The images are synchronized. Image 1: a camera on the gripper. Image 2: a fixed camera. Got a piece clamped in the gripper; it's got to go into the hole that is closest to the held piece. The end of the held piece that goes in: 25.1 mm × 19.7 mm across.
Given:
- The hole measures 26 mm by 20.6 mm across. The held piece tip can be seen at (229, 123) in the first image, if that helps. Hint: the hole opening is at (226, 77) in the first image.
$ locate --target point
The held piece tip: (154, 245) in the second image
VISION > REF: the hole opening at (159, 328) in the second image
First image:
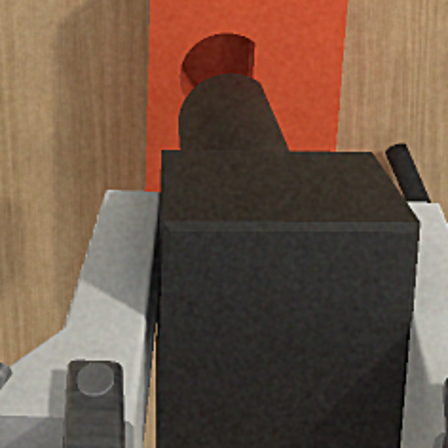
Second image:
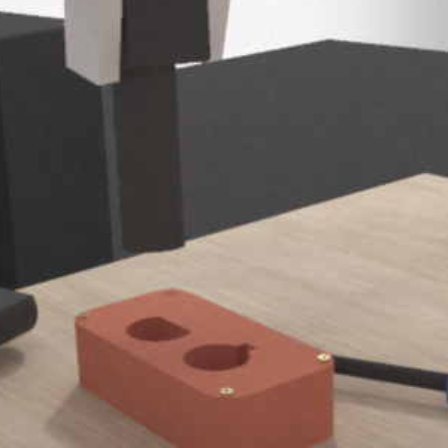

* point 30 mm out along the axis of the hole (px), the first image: (228, 118)
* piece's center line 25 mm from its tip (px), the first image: (238, 159)
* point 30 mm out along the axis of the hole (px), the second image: (155, 255)
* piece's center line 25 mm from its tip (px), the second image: (150, 180)
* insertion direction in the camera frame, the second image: [0.07, 0.95, 0.32]
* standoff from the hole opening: 34.0 mm
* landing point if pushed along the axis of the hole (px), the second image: (159, 328)
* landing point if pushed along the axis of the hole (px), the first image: (226, 76)
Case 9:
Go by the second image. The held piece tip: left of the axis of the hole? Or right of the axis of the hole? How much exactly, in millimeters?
0.1 mm left
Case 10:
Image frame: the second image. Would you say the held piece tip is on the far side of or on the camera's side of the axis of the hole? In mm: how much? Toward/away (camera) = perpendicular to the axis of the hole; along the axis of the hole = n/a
0.2 mm to the far side
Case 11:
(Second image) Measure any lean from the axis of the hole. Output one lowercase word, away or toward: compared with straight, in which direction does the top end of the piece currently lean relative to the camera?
away
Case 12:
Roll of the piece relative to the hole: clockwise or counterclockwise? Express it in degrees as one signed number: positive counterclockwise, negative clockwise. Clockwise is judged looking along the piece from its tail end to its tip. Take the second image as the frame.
0
